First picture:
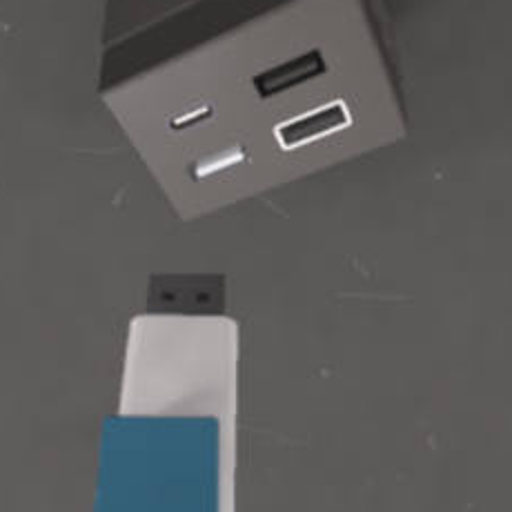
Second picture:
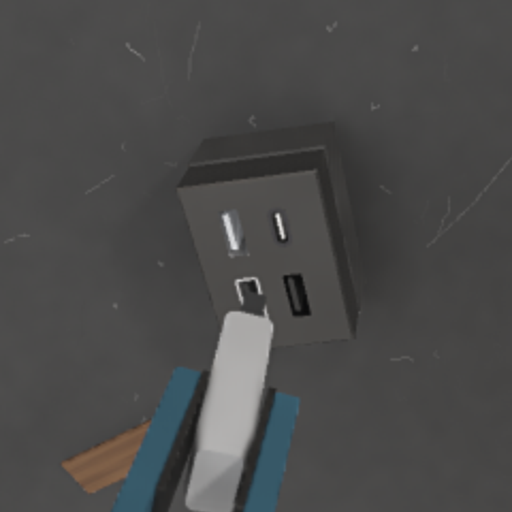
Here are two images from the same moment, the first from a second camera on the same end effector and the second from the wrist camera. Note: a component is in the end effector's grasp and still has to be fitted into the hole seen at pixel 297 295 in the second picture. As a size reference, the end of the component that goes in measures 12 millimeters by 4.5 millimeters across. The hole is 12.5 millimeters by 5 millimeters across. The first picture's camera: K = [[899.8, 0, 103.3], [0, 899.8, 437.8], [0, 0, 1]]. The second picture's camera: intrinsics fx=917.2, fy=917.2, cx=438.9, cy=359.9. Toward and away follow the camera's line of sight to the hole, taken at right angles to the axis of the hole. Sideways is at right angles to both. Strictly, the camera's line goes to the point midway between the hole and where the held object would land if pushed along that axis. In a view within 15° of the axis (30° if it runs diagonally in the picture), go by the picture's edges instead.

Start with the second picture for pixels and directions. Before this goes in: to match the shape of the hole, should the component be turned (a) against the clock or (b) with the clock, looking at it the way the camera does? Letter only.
a
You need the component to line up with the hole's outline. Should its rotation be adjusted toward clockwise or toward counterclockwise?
It should be adjusted toward counterclockwise.
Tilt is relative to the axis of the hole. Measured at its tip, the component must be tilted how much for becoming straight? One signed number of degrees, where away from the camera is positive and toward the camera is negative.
-2°
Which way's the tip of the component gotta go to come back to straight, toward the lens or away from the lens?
Toward
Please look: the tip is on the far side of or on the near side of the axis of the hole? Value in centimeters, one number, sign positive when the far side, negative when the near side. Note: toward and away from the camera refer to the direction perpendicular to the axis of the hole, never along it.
-1.69
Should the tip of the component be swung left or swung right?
It should be swung right.
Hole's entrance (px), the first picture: (289, 74)
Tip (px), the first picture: (187, 283)
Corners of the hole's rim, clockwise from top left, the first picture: (250, 78), (318, 48), (327, 71), (261, 99)
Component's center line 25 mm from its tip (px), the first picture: (179, 400)
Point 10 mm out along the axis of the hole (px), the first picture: (291, 108)
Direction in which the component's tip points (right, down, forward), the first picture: [0.11, -0.78, 0.62]
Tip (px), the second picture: (249, 316)
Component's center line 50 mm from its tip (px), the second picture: (217, 469)
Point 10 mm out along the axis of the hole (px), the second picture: (291, 314)
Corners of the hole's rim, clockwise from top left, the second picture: (282, 275), (301, 273), (311, 315), (293, 317)
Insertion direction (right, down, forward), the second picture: [0.00, -0.54, 0.84]
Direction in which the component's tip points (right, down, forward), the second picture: [-0.07, -0.54, 0.84]
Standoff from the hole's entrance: 4.36 cm
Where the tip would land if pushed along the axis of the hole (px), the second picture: (280, 229)
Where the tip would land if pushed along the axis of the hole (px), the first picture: (192, 116)
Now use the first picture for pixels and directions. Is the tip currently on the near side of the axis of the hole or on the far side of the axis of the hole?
Far side
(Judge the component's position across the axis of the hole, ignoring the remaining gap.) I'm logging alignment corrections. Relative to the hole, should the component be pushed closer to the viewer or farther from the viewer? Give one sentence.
It should be pushed closer to the viewer.
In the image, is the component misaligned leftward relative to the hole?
Yes
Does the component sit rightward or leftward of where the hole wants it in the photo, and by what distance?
Leftward, 17.6 mm
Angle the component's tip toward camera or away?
toward
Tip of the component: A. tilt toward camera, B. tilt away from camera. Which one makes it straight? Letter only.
A
